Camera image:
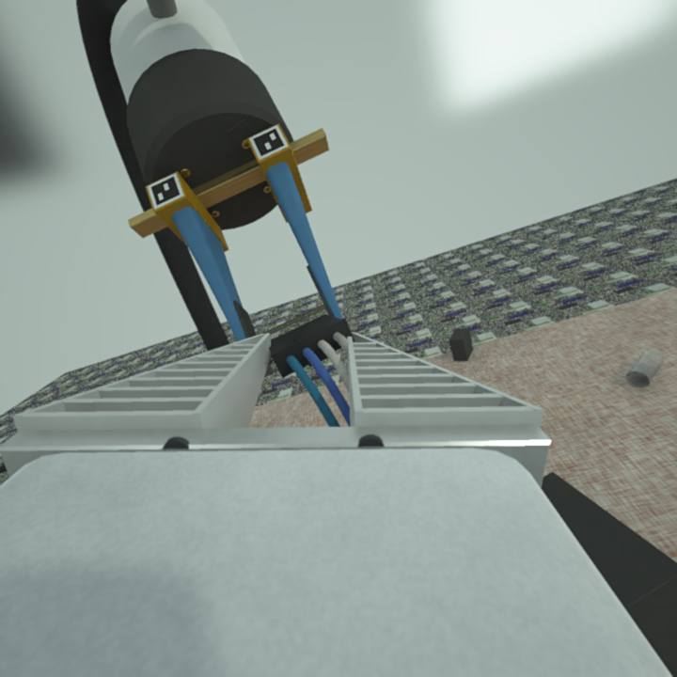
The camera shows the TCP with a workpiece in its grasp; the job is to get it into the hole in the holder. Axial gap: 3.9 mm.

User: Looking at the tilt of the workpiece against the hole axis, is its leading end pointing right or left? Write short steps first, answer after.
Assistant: Leading end at (300, 337)
20 mm back along its center line: (311, 345)
If it were straight, that would be at (294, 336)
The difference has a component of 17.0 px right
At about 2.81 px/mm, that's 17.0 / 2.81 = 6.0 mm
Its back end leans asin(6.0 / 20) = 17° that way, so its leading end points left
Final answer: Left
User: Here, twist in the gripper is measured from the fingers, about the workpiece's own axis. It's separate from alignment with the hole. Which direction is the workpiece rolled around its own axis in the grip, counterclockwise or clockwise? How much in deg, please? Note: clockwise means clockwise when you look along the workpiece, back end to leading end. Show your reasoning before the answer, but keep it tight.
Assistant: Across its leading end, its midline runs from (269, 352) to (329, 322)
Square in the fingers, that would run from (266, 339) to (331, 335)
So it's rolled about 23° counterclockwise
Final answer: Counterclockwise, 23 degrees
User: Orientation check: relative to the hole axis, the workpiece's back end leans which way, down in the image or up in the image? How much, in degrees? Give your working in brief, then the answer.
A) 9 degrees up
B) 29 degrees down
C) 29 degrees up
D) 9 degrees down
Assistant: Leading end at (300, 337)
20 mm back along its center line: (311, 345)
If it were straight, that would be at (294, 336)
The difference has a component of 9.2 px down in the image
At about 2.81 px/mm, that's 9.2 / 2.81 = 3.3 mm
Its back end leans asin(3.3 / 20) = 9° that way, so its leading end points up in the image
Final answer: D
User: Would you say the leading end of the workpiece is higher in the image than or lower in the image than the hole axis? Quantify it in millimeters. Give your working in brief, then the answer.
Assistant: Leading end at (300, 337), hole at (293, 340)
Gap along the axis ≈ 3.9 mm
Pushed straight in, it lands at (301, 337)
Its miss has a component of 3.5 px up in the image
Scale that way ≈ 2.39 px/mm
Offset = 3.5 / 2.39 = 1.5 mm
Final answer: Higher, 1.5 mm
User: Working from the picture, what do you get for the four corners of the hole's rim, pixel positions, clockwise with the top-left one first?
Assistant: (259, 345), (319, 316), (328, 336), (268, 365)
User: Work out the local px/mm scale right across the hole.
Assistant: 2.4
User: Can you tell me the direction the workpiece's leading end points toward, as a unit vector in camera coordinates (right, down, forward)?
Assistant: [-0.30, -0.15, 0.94]
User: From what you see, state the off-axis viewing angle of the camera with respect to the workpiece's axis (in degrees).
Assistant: 15 degrees
